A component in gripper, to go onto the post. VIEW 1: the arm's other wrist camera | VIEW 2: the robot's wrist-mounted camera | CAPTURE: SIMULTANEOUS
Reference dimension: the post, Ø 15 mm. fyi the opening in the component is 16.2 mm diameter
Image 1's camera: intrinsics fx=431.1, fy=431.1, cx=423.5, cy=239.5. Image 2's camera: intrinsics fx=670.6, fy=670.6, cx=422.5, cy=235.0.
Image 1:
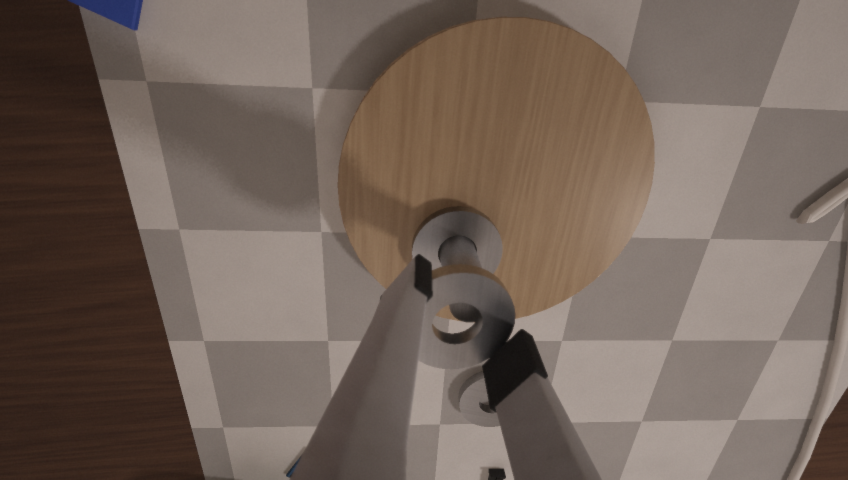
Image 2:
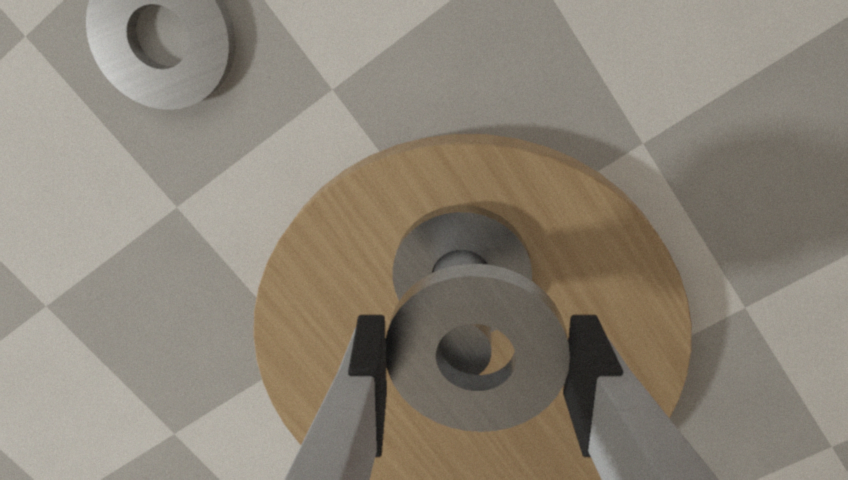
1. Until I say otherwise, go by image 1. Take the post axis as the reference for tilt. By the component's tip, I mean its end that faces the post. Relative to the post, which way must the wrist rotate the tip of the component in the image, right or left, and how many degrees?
Right, 2 degrees
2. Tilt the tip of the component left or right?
Right
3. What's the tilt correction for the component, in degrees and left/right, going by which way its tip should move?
2° right
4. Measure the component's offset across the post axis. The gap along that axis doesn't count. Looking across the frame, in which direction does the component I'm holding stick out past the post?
To the left.
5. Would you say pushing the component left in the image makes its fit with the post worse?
Yes
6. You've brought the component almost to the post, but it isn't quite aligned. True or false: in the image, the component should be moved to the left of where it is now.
False
